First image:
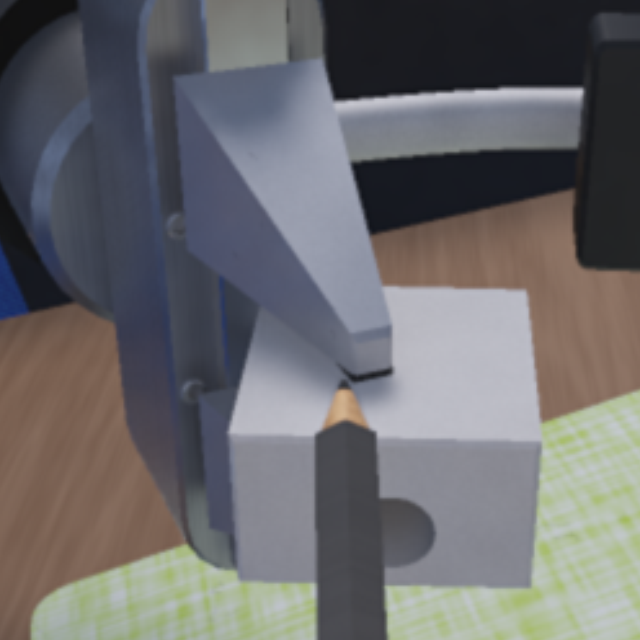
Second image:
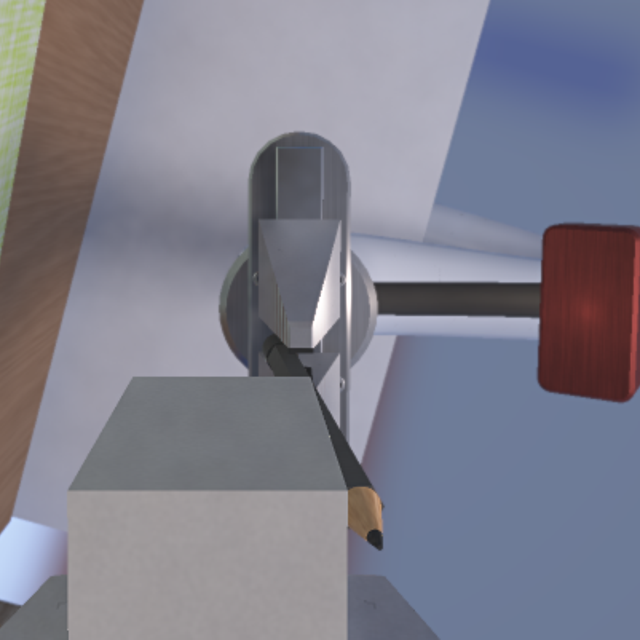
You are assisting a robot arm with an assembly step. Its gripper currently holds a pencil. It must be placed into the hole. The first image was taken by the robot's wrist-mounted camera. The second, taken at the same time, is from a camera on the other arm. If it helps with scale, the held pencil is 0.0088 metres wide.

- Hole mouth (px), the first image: [392, 533]

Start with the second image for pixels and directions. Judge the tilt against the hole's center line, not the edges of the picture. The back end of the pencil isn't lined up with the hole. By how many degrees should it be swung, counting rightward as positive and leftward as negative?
+5°

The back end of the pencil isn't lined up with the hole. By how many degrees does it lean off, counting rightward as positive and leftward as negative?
-5°
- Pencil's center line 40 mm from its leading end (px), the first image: [350, 597]
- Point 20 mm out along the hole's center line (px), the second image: [209, 468]
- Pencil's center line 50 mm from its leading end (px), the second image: [319, 428]
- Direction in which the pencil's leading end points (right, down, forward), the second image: [0.10, 0.11, -0.99]
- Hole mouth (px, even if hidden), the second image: [203, 513]

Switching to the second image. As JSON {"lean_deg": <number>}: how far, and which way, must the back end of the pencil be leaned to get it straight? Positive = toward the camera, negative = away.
{"lean_deg": -5}

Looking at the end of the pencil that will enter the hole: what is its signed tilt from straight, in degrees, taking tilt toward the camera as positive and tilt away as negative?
-5°
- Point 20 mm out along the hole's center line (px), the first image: [386, 623]
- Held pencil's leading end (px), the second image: [380, 547]
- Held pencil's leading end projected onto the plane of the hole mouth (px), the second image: [383, 555]
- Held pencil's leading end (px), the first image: [344, 381]
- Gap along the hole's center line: 0.28 cm
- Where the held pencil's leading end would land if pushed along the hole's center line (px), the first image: [345, 371]

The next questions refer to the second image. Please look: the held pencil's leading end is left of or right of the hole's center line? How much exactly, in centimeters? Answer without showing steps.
Right, 2.60 cm

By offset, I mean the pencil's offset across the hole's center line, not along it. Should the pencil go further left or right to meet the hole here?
left

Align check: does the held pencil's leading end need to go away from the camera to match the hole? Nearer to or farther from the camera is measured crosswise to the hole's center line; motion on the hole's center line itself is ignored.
No

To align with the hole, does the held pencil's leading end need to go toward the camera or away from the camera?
Toward

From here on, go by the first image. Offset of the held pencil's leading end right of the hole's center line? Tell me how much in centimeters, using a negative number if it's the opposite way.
-0.85

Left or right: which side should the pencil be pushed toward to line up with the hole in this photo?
right
